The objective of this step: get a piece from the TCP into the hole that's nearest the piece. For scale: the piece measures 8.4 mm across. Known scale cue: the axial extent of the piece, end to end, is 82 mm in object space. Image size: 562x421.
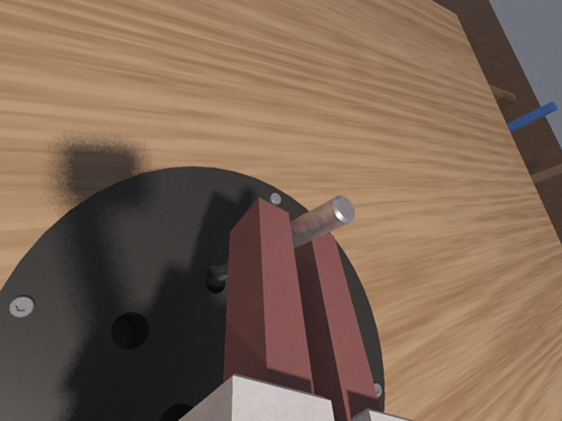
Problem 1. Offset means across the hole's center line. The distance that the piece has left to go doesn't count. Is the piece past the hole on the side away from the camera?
Yes
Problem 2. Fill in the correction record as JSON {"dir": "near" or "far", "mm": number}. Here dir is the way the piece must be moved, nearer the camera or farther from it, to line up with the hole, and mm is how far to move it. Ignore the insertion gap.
{"dir": "near", "mm": 1.4}
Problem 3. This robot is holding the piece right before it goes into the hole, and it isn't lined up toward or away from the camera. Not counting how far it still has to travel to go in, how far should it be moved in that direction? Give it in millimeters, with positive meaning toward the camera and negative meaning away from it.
+1.4 mm
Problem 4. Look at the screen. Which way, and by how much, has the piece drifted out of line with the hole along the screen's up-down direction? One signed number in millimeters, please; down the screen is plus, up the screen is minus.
-3.7 mm
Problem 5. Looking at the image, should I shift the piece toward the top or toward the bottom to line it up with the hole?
Shift it toward the bottom of the image.
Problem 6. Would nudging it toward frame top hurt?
Yes
